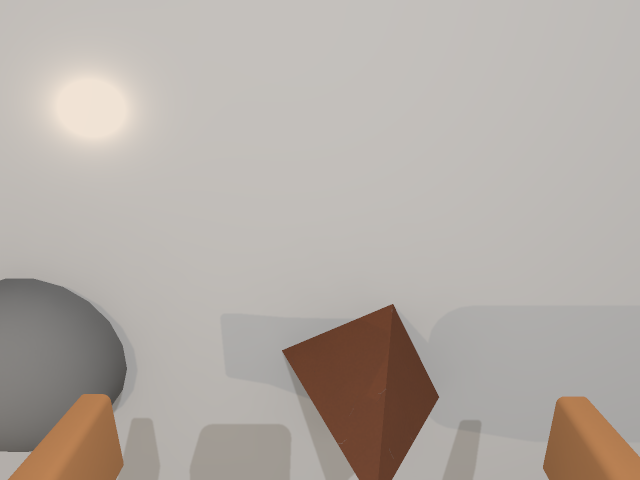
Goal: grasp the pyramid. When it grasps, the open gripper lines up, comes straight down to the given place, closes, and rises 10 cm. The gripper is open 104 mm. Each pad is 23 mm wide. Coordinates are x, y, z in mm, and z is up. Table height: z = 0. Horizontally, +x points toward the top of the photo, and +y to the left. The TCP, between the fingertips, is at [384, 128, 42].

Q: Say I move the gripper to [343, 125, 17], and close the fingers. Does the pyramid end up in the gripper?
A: No.

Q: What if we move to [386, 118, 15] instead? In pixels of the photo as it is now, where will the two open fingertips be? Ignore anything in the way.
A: [189, 359] and [542, 360]

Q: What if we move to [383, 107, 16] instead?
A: [226, 370] and [581, 372]

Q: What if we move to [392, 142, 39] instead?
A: [64, 395] and [494, 398]

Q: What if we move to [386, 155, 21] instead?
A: [54, 371] and [420, 373]

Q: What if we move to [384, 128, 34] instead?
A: [130, 409] and [535, 412]
